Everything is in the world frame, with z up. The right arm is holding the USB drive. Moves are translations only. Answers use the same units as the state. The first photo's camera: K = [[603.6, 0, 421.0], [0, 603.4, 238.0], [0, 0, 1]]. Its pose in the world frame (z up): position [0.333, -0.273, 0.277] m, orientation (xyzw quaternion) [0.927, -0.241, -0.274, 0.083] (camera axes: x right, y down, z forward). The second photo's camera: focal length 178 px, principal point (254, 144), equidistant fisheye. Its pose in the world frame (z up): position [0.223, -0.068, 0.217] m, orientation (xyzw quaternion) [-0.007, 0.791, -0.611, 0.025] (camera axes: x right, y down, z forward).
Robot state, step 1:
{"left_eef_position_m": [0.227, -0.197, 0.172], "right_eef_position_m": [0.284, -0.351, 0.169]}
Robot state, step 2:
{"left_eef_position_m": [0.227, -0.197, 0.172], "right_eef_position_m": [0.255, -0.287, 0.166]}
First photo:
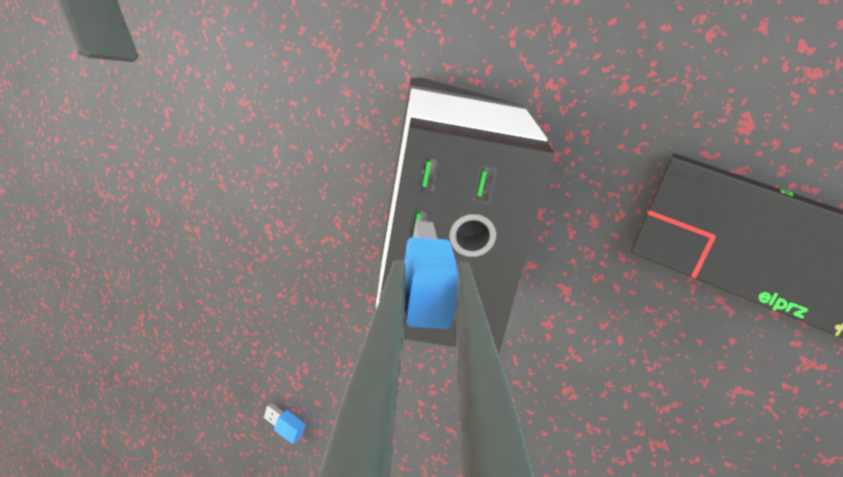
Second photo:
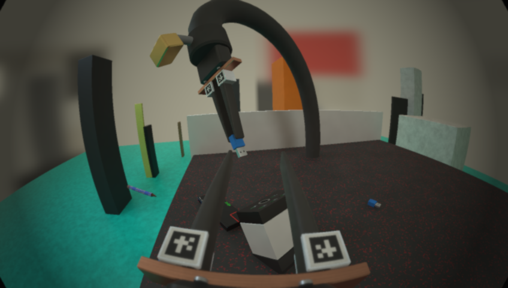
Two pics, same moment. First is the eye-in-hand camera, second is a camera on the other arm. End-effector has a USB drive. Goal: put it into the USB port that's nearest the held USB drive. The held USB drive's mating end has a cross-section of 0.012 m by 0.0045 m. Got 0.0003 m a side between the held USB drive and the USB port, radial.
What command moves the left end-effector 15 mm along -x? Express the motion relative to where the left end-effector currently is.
[-0.015, 0.000, 0.000]
